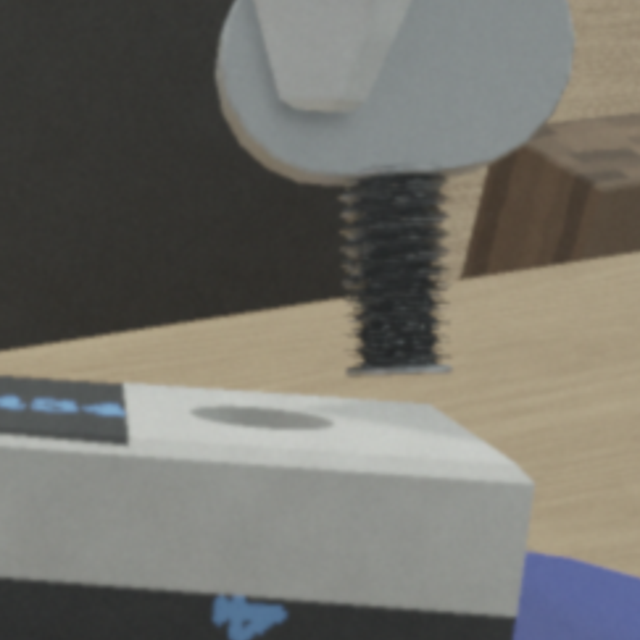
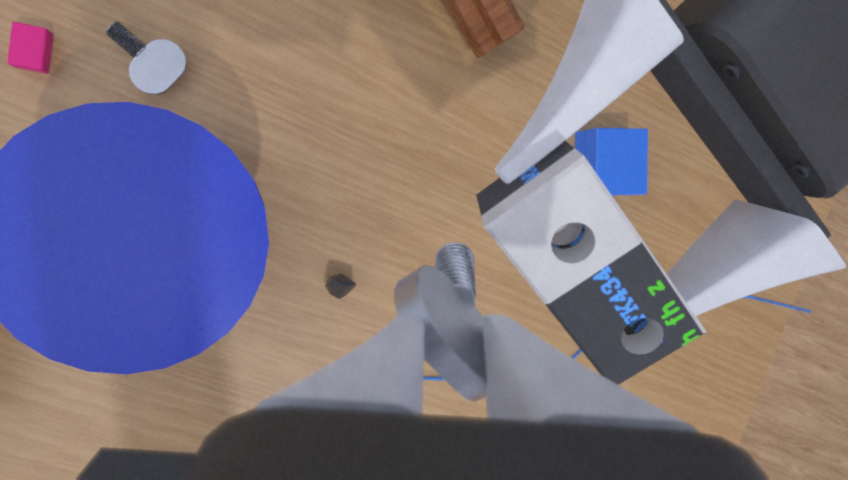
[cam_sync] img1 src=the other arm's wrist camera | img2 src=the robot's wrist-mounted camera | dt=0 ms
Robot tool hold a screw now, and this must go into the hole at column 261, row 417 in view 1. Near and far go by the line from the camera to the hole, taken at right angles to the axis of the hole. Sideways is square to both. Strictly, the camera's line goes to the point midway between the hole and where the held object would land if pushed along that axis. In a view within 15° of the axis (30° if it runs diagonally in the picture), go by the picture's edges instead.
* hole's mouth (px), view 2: (573, 243)
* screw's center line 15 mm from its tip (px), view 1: (394, 212)
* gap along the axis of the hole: 1.0 mm
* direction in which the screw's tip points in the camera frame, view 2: [0.06, -0.50, 0.86]
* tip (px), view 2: (454, 258)
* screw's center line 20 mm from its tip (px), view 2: (453, 305)
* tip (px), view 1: (398, 375)

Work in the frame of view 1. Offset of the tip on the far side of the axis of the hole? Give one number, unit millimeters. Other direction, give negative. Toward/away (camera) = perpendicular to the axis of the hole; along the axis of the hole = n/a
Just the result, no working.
27.8

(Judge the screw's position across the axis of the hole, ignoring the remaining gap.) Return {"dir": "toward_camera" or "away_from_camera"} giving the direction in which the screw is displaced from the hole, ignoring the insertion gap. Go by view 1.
{"dir": "away_from_camera"}

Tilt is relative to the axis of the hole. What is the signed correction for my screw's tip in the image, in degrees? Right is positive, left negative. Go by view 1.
-8°

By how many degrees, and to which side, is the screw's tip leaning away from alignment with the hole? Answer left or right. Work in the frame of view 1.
8 degrees, right
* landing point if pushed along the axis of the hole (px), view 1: (397, 385)
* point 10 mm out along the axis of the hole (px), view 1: (274, 286)
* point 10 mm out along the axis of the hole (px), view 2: (583, 258)

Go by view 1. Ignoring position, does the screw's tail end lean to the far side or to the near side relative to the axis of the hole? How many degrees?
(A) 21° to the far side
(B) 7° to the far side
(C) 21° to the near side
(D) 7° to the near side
B
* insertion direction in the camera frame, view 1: [-0.06, 0.98, 0.21]
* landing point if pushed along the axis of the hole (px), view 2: (454, 256)

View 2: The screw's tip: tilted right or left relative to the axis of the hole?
right

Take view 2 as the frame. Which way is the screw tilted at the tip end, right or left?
Right
